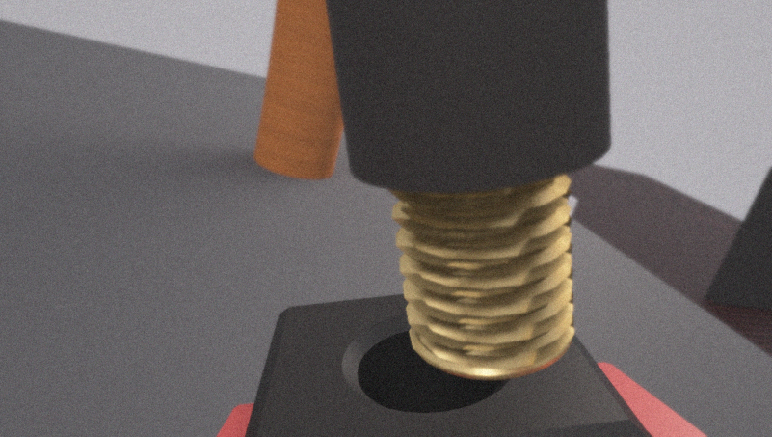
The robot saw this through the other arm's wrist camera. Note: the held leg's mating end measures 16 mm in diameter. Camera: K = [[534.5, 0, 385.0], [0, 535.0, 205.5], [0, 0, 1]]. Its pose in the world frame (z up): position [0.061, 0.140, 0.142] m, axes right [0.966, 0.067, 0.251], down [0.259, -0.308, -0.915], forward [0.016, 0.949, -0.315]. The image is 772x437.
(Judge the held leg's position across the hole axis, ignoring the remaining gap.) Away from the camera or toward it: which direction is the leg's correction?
Away from the camera.
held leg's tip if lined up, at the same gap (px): (423, 293)
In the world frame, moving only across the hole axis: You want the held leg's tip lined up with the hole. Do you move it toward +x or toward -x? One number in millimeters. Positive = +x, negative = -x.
-6.1
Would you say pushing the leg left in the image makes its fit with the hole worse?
No
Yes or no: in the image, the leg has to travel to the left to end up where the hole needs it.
Yes
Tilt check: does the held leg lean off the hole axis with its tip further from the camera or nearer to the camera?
further
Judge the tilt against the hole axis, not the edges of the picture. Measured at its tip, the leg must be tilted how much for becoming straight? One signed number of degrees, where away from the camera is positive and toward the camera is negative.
-2.2°
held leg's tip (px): (490, 331)
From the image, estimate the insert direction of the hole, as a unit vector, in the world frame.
[0.35, 0.00, -0.94]
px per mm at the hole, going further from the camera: 4.8
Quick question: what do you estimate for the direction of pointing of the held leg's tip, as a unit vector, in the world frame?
[0.38, 0.04, -0.92]
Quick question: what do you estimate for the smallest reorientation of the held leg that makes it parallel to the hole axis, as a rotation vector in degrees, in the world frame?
[-2, 2, -1]
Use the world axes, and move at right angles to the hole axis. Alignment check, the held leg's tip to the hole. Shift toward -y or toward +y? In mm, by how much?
+y, 8.9 mm
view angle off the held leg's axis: 56.3°
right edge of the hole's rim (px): (502, 351)
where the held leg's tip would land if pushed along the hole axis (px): (493, 401)
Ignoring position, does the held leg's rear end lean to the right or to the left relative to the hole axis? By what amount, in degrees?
left, 2.2°
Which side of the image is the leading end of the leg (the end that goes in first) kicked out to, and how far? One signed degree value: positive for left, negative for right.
-2.2°
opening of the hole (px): (428, 354)
